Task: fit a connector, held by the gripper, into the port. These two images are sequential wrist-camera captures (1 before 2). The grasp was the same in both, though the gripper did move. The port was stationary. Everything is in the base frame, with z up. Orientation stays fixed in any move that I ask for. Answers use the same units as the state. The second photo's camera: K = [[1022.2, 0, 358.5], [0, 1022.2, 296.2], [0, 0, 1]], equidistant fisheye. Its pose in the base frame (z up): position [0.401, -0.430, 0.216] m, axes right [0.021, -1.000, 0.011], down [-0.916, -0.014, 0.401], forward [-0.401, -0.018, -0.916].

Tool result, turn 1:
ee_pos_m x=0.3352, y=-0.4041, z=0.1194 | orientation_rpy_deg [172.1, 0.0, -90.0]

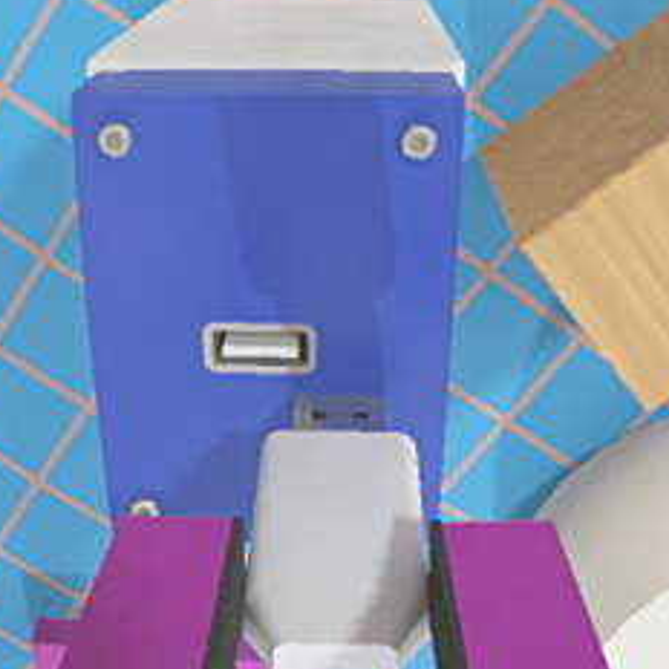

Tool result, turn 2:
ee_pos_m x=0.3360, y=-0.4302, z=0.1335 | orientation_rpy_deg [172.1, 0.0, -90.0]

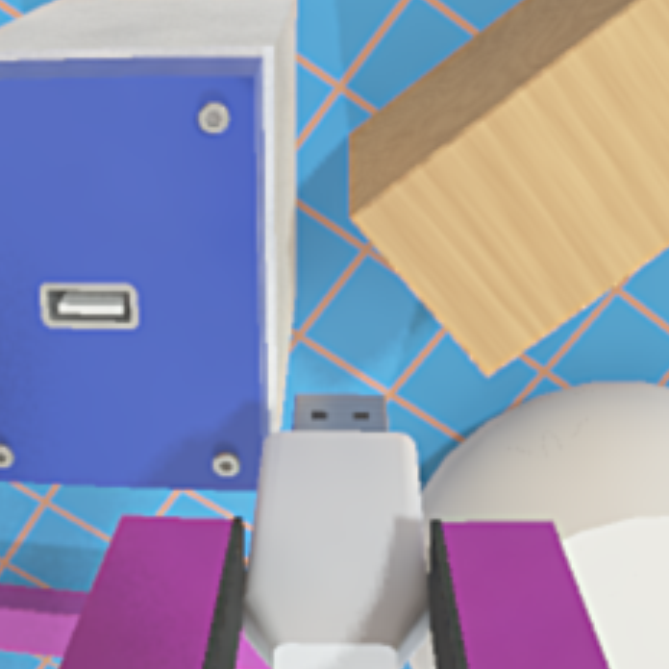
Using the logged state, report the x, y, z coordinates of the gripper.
x=0.3360, y=-0.4302, z=0.1335

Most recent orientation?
[172.1, 0.0, -90.0]

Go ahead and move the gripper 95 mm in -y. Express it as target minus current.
x=0.0000, y=-0.0950, z=0.0000

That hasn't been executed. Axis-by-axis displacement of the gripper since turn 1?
x=0.0008, y=-0.0261, z=0.0141
